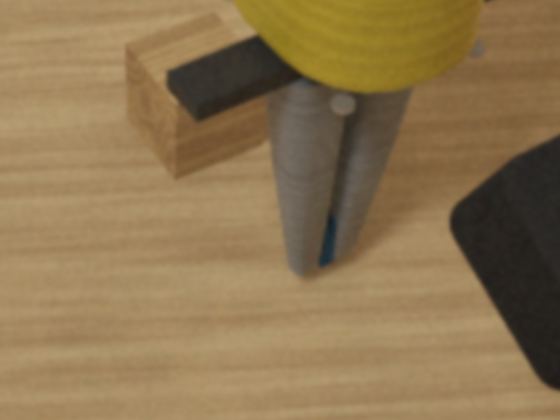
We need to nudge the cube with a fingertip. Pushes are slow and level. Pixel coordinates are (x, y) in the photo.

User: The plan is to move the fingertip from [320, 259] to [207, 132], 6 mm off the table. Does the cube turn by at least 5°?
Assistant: No
